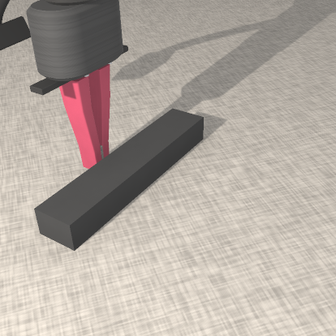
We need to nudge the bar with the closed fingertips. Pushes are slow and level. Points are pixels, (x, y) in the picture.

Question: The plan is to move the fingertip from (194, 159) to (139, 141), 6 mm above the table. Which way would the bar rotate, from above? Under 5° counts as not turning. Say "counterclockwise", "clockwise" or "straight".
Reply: counterclockwise

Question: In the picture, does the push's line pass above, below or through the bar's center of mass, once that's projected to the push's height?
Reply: Above it

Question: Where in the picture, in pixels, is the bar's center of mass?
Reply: (130, 168)

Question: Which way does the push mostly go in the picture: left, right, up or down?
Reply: left
